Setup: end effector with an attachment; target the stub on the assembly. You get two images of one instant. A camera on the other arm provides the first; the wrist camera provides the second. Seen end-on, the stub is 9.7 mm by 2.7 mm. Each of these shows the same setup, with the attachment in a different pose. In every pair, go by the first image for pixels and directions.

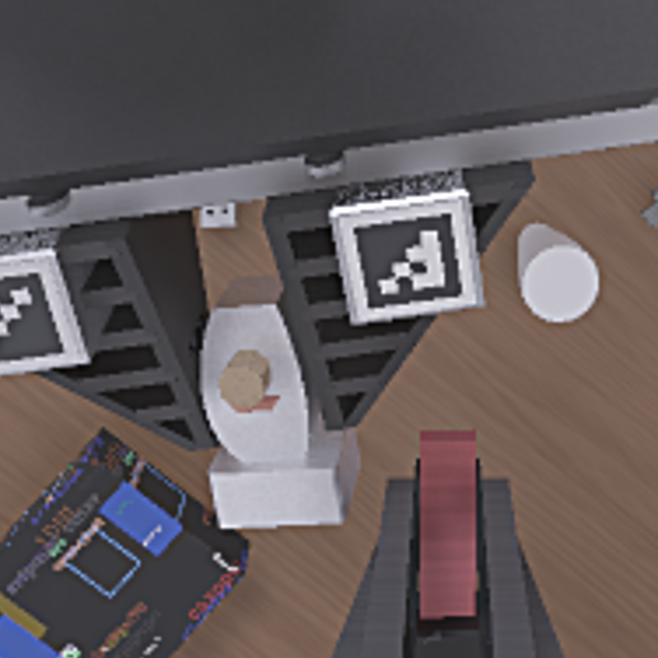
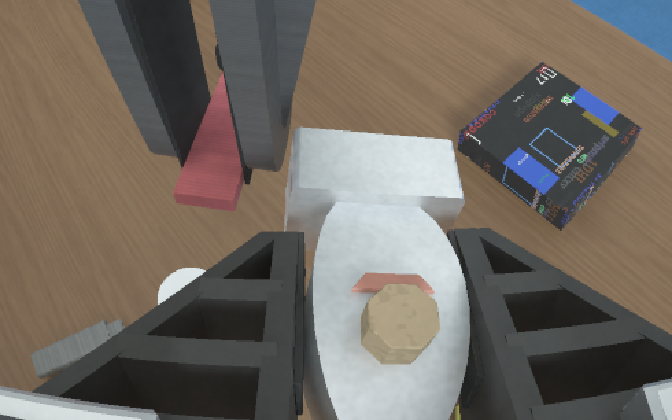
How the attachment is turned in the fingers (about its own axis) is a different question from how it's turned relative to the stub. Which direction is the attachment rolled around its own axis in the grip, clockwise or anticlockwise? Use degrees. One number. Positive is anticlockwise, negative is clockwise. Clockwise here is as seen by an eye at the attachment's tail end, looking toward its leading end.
-7
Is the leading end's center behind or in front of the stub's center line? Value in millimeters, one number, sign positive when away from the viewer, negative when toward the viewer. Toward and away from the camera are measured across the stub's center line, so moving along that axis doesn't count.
-13.6
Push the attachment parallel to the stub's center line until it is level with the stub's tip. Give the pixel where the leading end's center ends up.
(293, 506)
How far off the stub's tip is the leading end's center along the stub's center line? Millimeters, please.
2.1 mm

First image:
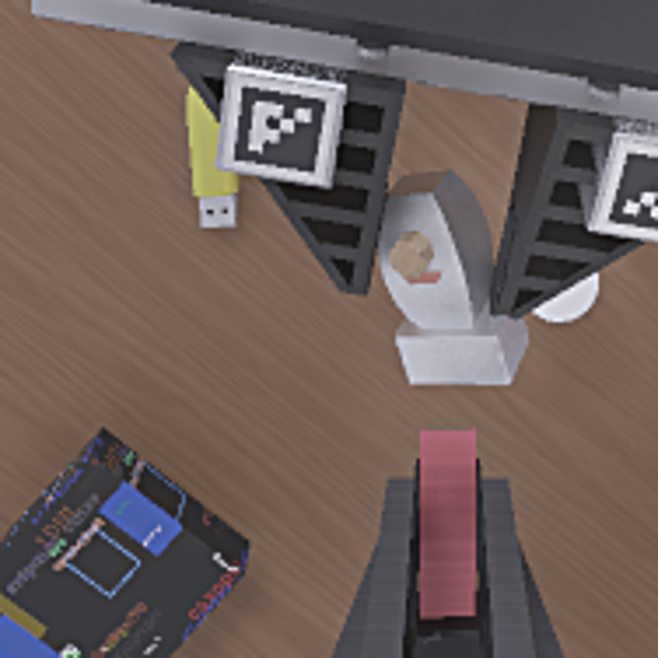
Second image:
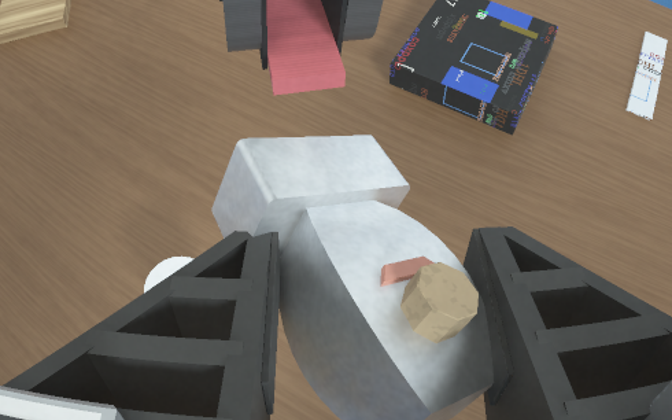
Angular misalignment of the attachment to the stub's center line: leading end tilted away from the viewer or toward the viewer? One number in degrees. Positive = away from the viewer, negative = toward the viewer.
0
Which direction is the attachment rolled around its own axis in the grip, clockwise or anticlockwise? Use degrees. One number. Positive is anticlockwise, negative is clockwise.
-24
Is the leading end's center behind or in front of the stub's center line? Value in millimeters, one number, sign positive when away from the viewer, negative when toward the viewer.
4.9
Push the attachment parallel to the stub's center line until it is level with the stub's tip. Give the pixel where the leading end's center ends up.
(469, 416)
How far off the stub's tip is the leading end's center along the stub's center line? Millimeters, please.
10.8 mm

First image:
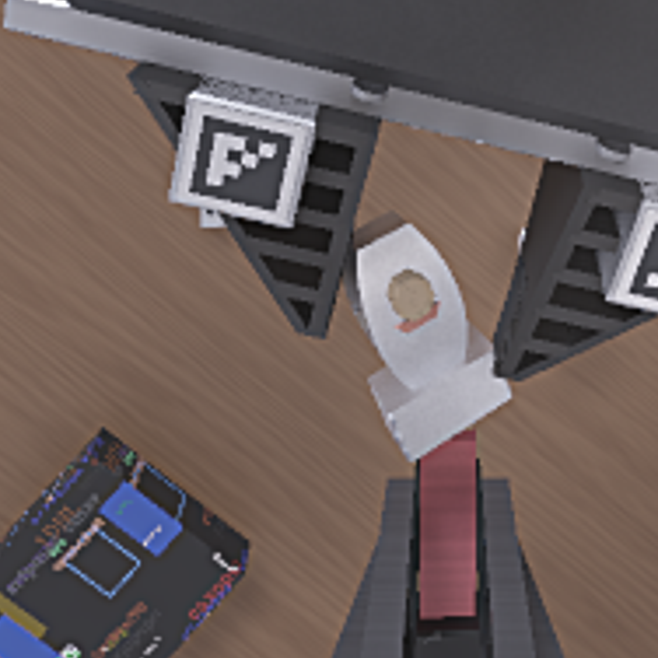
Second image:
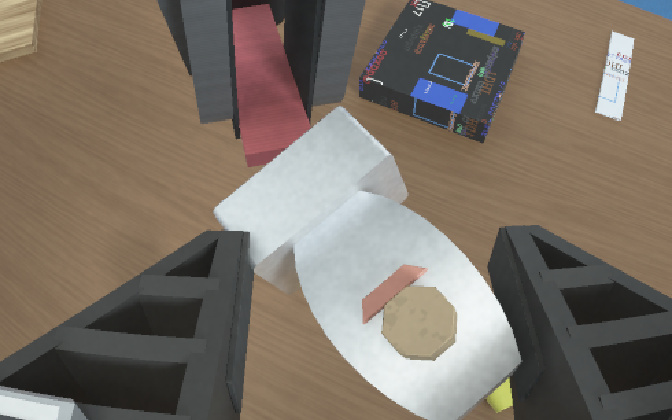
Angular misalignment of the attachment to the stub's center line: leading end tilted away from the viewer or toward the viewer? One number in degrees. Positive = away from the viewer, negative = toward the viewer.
-1
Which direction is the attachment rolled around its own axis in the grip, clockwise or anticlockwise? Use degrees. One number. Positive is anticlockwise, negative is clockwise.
21
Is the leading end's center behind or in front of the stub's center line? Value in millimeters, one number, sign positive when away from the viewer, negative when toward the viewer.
-4.2
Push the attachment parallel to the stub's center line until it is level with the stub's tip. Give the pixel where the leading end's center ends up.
(449, 452)
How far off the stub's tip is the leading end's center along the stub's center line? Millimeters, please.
7.7 mm
